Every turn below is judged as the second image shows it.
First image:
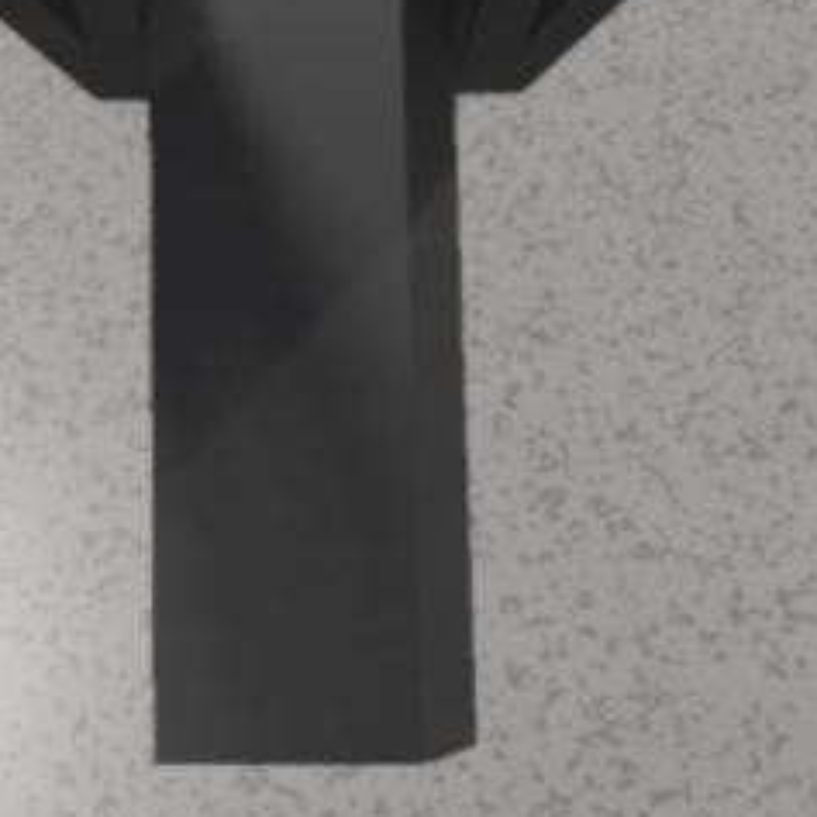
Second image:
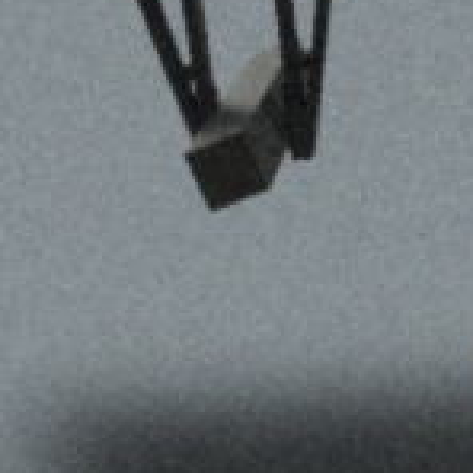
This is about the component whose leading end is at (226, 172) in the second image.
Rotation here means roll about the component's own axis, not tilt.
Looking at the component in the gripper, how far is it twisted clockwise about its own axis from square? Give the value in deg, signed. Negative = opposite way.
-17
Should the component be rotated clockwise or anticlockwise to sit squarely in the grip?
Clockwise
